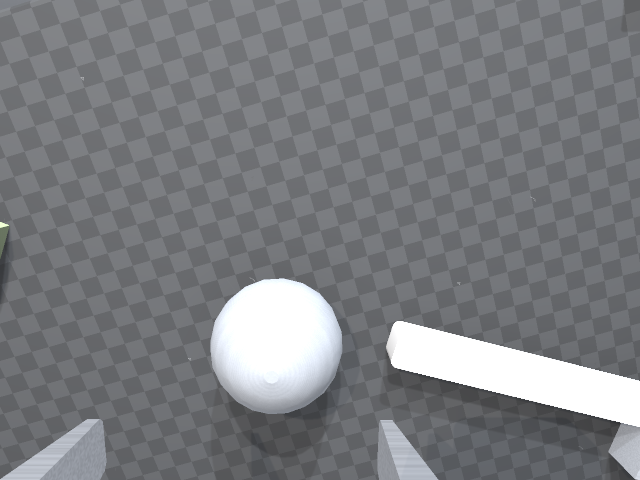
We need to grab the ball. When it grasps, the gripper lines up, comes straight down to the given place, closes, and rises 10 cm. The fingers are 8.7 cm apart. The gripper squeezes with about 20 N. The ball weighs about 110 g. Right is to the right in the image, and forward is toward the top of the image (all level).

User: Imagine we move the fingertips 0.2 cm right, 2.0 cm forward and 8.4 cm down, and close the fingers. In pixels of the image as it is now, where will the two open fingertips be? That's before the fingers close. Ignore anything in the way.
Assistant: [183, 295] and [358, 297]

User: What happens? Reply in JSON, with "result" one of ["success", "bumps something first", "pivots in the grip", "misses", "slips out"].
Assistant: {"result": "slips out"}
